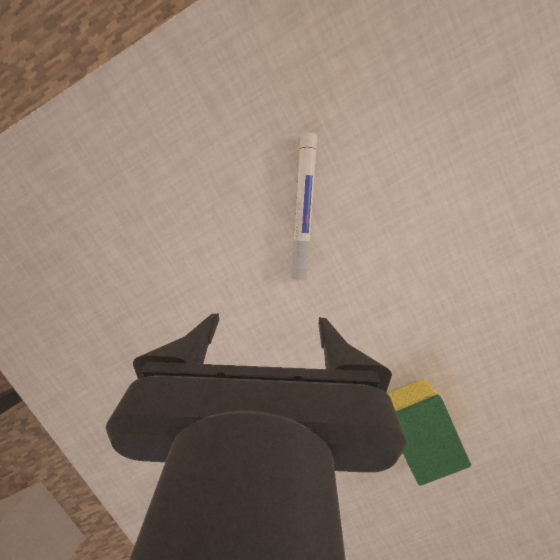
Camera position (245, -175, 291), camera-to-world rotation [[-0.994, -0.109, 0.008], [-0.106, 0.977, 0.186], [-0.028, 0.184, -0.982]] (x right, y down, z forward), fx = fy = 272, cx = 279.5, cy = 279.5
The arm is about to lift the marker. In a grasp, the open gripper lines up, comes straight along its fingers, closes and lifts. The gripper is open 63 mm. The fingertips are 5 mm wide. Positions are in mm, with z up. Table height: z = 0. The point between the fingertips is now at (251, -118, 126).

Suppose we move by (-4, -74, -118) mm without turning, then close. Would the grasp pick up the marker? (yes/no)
yes

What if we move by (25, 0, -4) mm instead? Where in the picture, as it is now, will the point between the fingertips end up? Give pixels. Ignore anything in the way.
(231, 311)

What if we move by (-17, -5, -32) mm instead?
(294, 300)

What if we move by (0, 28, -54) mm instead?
(269, 329)

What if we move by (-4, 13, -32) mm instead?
(275, 321)

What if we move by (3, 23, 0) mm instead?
(260, 351)

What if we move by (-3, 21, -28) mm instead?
(272, 333)

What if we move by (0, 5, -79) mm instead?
(273, 296)

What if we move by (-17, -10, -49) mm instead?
(295, 288)
